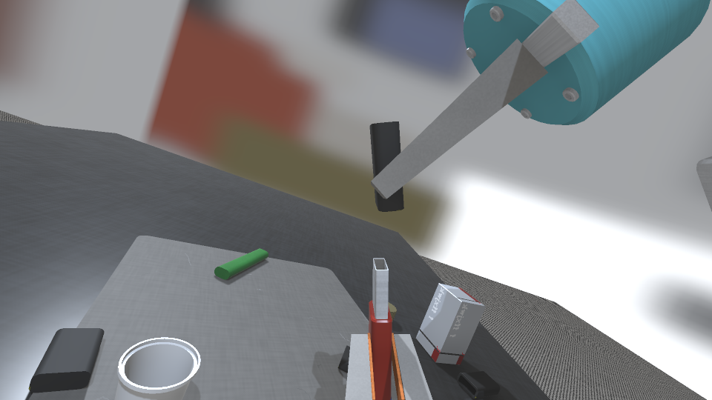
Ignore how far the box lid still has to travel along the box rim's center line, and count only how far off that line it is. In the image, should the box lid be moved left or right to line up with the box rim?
Left
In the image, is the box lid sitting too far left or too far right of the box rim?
Right
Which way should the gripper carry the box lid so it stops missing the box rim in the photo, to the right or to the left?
It should carry it to the left.
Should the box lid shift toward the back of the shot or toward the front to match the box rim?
Toward the front
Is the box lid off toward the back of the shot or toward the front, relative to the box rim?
Toward the back
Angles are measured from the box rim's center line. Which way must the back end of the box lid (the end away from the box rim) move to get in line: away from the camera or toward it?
Away from the camera
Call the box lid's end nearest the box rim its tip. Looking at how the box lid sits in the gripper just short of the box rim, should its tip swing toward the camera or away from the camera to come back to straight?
Its tip should swing 6° toward the camera.
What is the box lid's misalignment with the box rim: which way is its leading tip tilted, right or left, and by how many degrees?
Right, 4 degrees
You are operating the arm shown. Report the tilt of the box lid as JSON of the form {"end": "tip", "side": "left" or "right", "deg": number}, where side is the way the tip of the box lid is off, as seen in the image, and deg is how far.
{"end": "tip", "side": "right", "deg": 4}
